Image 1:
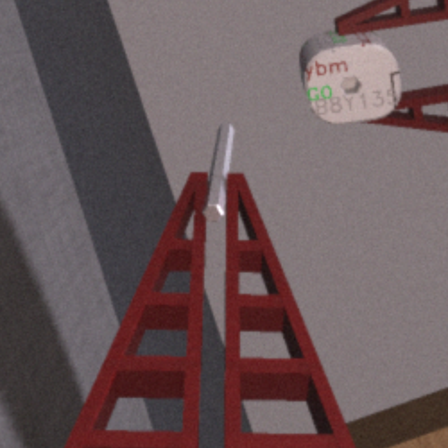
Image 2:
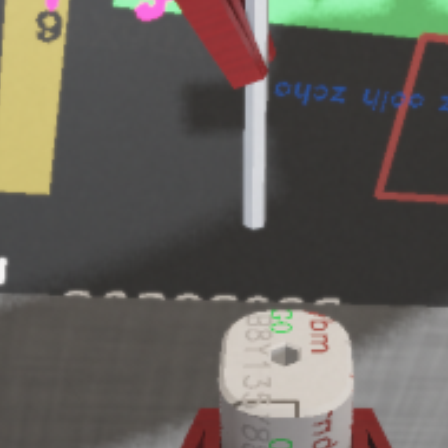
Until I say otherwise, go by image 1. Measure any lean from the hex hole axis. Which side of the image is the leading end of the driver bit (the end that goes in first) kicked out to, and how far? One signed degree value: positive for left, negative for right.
-2°
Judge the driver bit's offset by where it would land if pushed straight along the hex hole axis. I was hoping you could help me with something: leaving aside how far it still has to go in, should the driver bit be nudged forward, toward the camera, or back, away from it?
forward
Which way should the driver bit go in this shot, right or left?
It should go right.
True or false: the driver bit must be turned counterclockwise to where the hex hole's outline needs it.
True
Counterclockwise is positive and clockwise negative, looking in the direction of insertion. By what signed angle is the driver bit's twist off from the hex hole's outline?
-10°
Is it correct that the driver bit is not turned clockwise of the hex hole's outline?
No
